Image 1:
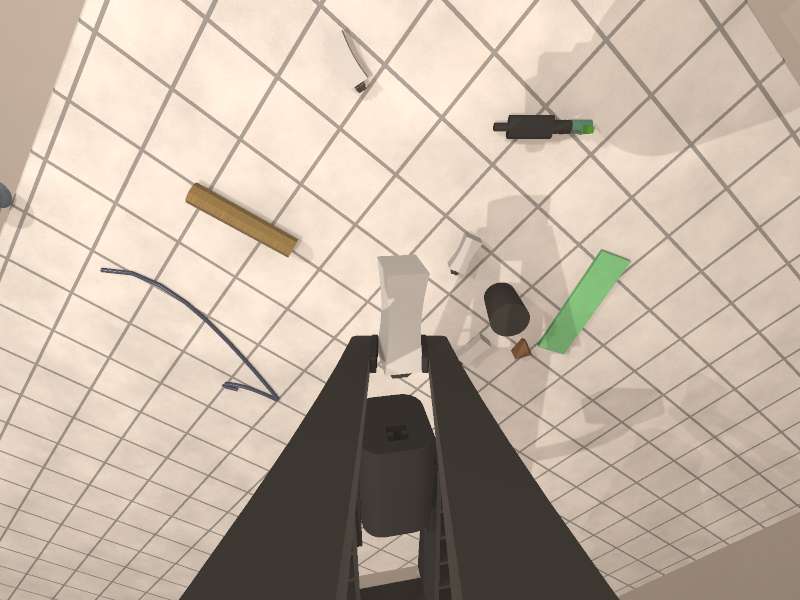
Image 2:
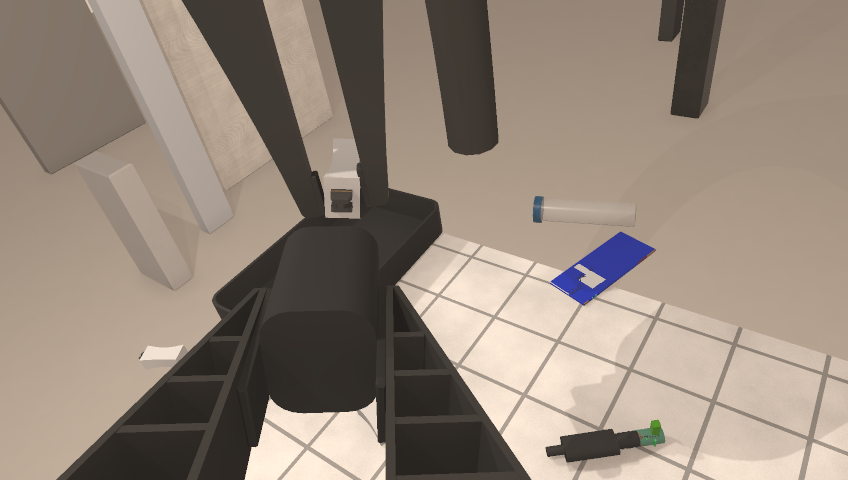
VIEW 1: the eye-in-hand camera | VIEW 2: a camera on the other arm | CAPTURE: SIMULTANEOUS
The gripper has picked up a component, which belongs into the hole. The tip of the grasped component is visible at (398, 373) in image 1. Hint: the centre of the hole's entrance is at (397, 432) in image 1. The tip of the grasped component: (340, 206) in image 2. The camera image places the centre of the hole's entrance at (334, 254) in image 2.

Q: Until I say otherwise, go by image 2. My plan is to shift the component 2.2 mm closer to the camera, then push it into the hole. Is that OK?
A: No. That move goes the wrong way. Swing the component's back end 2.4° farther from the camera, pivoting on its tip. Move the component 2.2 mm farther from the camera. Then push it straight in.
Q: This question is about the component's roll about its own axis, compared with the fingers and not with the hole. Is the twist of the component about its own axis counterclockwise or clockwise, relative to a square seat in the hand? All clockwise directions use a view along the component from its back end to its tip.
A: counterclockwise
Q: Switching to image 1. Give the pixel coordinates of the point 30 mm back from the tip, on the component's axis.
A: (401, 285)
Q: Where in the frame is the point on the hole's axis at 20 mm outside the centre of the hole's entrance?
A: (397, 383)
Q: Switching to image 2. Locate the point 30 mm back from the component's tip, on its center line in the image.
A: (348, 165)
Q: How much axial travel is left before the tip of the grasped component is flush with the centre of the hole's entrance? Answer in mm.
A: 25.3 mm
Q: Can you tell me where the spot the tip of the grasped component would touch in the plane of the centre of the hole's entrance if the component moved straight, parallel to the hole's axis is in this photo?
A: (334, 247)
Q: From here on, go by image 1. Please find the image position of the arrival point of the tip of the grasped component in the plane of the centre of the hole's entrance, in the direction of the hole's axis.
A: (398, 437)
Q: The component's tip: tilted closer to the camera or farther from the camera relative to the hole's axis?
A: farther
